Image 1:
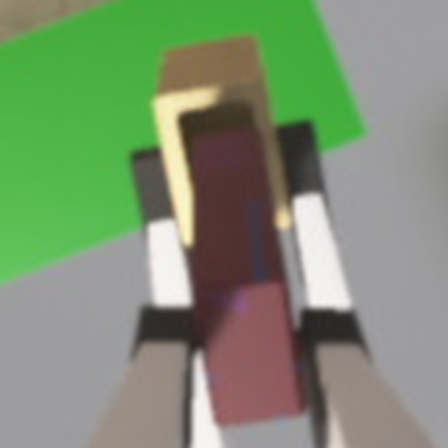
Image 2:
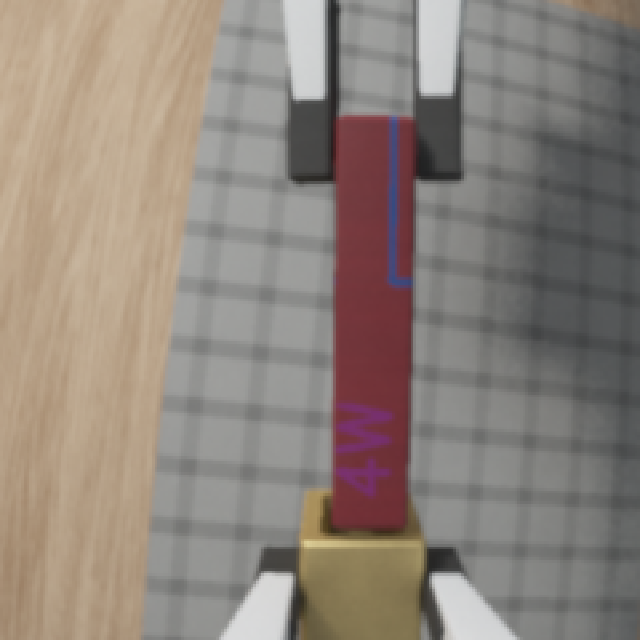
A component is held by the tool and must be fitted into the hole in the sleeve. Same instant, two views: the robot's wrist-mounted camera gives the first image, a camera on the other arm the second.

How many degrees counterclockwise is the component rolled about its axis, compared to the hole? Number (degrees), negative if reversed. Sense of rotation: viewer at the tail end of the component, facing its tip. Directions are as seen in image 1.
-2

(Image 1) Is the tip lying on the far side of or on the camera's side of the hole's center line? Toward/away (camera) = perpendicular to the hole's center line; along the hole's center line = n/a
Far side

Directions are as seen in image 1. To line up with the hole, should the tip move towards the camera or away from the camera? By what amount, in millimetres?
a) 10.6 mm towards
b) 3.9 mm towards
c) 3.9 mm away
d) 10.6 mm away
b

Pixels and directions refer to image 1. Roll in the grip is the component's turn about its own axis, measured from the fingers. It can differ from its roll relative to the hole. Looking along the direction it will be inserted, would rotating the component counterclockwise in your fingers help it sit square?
No

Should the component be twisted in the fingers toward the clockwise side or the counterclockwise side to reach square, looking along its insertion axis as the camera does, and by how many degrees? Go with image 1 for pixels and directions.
the clockwise side, 10 degrees
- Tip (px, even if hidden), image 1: [234, 183]
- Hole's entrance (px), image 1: [223, 163]
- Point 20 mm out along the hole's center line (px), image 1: [225, 196]
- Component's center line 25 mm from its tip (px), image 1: [238, 228]
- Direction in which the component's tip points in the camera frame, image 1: [-0.06, -0.23, 0.97]
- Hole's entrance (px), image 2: [360, 513]
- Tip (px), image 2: [369, 511]
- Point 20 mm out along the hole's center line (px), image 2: [362, 417]
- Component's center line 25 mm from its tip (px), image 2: [371, 386]
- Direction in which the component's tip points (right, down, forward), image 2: [-0.01, 0.98, 0.18]
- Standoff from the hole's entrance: 1.9 mm
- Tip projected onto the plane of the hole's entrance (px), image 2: [368, 520]
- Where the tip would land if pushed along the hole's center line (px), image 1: [234, 180]
